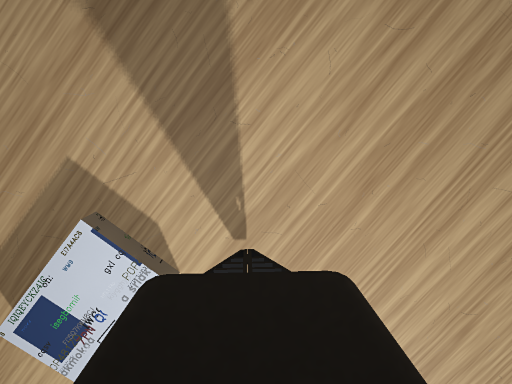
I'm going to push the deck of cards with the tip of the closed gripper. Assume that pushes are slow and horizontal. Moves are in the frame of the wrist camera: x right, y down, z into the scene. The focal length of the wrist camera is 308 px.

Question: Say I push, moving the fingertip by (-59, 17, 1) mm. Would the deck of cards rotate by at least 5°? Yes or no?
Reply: No

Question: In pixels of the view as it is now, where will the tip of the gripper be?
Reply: (143, 286)

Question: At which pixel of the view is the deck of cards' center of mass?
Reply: (91, 301)

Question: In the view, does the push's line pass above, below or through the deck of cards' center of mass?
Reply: Through it

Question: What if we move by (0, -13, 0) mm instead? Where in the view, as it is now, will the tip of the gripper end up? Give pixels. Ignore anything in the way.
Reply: (247, 234)
